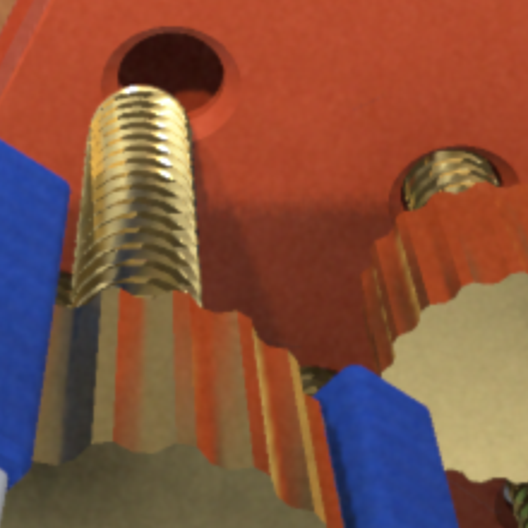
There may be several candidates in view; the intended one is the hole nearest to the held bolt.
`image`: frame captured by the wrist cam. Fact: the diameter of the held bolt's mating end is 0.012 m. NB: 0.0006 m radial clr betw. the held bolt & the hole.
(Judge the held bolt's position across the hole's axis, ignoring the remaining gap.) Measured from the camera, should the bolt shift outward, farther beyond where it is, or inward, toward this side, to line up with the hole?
Inward
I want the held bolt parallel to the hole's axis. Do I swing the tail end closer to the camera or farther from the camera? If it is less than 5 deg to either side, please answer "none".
Farther
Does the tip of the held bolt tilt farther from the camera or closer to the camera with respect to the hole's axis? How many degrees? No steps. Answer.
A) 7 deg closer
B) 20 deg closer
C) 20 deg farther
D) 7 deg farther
D
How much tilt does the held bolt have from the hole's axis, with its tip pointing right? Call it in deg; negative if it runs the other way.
-1
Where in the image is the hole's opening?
(171, 86)
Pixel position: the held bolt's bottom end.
(140, 129)
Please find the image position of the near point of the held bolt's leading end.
(141, 83)
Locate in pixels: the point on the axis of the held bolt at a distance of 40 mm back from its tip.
(132, 475)
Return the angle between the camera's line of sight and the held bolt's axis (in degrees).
34 deg
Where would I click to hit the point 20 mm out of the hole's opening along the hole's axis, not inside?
(170, 223)
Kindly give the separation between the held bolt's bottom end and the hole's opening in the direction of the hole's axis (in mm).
6.1 mm
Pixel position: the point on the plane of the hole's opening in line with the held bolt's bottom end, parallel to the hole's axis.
(142, 93)
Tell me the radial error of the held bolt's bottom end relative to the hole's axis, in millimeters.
3.7 mm
